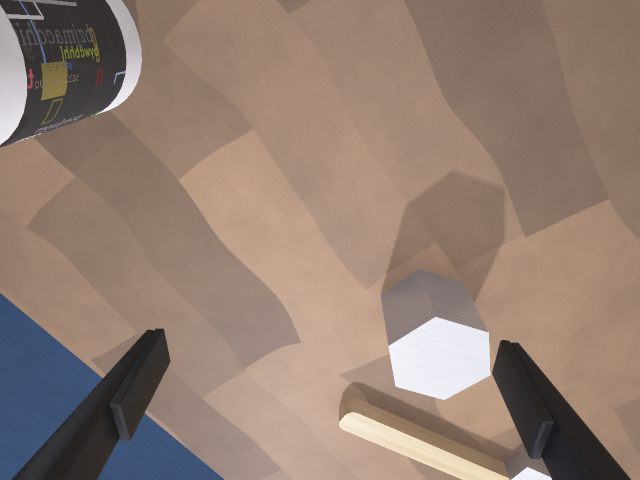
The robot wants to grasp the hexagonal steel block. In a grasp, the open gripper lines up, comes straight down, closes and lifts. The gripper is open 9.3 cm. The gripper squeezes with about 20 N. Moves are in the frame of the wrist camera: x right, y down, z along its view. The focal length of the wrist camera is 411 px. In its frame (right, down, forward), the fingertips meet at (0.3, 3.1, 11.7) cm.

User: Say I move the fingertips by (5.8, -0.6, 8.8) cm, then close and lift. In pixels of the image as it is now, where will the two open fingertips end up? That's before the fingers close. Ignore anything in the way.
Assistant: (348, 287) and (536, 293)

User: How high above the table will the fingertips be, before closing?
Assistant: 2.1 cm

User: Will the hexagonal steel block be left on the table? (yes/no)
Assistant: yes

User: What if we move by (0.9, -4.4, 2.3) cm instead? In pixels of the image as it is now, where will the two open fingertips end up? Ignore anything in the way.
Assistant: (217, 198) and (491, 205)

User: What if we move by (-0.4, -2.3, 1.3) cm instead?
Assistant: (171, 262) and (465, 271)

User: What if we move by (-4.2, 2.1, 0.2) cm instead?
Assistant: (27, 412) and (345, 425)

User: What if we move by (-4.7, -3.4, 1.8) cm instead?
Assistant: (46, 229) and (326, 236)

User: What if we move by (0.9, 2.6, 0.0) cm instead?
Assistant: (197, 435) and (525, 449)
